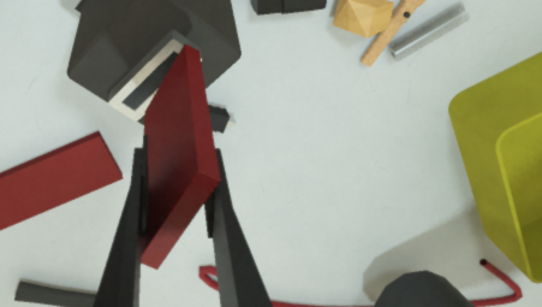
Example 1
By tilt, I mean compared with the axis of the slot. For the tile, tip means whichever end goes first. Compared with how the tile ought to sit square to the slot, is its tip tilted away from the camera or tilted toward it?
Away from the camera
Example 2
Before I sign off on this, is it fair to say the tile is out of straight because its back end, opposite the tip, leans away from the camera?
No
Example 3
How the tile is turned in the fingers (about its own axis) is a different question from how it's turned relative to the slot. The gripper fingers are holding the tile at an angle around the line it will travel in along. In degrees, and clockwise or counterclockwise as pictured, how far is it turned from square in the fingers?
28 degrees, clockwise
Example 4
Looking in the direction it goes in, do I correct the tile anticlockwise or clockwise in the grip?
anticlockwise
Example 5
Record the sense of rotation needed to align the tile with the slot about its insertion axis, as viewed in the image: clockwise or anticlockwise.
clockwise
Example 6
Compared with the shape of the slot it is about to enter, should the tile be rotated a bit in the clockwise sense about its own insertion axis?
Yes
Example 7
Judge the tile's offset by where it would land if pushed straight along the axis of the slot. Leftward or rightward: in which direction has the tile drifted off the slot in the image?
Rightward
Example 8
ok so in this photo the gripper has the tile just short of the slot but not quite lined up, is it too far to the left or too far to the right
too far to the right
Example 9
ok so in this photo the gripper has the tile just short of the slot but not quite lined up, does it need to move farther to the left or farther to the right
farther to the left
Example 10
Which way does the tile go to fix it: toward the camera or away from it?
Away from the camera, 7.6 mm.
